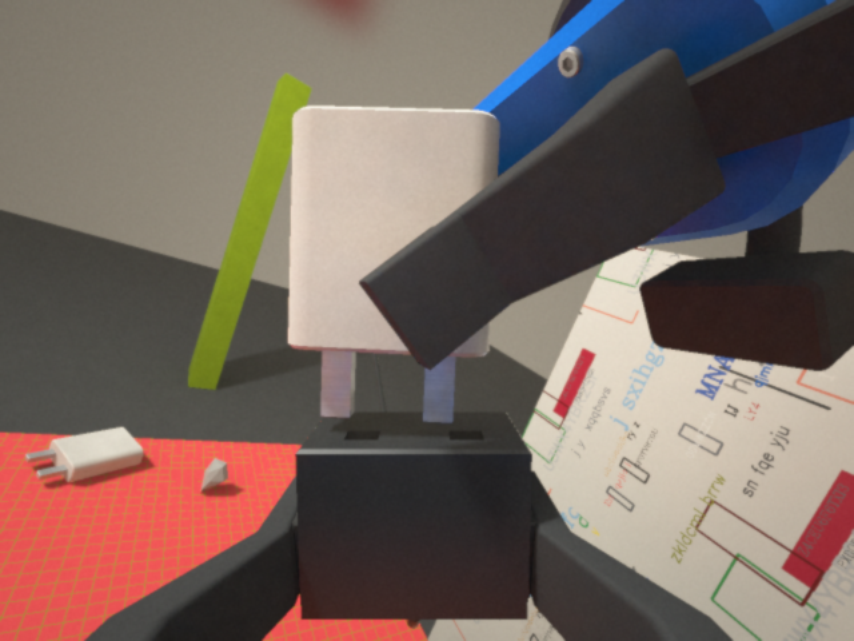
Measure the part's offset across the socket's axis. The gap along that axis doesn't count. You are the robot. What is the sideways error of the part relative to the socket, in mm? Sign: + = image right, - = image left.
-5.8 mm

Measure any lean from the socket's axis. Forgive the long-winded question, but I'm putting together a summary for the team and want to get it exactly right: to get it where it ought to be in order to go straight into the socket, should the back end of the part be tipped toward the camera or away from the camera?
Toward

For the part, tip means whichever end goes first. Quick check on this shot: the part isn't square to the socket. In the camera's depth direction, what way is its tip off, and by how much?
Toward the camera, 2°

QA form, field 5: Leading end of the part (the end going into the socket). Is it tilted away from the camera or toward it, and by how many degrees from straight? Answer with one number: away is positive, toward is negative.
-2°

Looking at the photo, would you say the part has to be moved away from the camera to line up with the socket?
No

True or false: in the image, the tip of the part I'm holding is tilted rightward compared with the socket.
False
